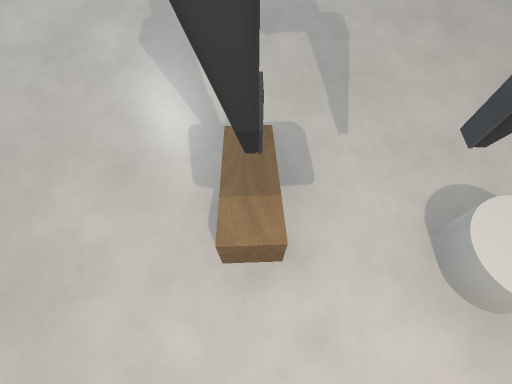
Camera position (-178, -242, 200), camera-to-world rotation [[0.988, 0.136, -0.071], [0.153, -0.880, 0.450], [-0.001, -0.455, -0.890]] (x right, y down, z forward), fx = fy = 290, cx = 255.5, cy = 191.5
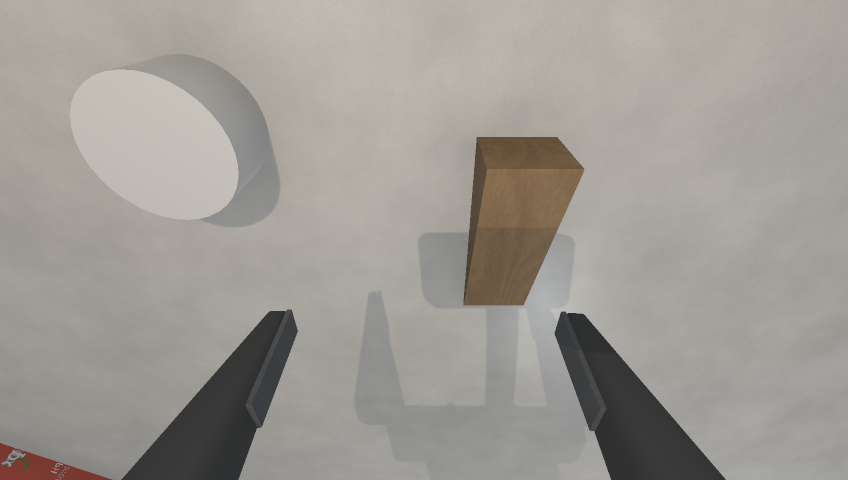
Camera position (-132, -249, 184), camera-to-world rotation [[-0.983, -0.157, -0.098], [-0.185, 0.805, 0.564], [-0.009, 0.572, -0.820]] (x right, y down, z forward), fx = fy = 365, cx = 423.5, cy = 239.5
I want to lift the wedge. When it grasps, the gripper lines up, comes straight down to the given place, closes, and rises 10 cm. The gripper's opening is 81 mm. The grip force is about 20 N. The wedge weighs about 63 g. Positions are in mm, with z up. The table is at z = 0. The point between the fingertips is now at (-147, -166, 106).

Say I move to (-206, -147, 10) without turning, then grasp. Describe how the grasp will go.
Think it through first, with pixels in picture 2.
Open fingertips: (450, 230) and (593, 231)
Their height above the table: 10 mm
Way in: clear.
The fingers overlap it by 16 mm from their tips.
Width at the pads: 41 mm
Once gripped, the pads press on it head-on.
Weight: about 63 g
Center of mass: (510, 220), 9 mm horizontally from the middle of where it's gripped
The pads can hold that.
Answer: It's held firmly, and lifts cleanly.

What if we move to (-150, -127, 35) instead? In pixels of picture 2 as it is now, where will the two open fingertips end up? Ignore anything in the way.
(342, 270) and (494, 271)

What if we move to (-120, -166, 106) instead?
(202, 307) and (470, 309)

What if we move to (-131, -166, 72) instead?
(279, 247) and (491, 248)

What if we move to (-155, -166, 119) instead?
(309, 357) and (596, 360)
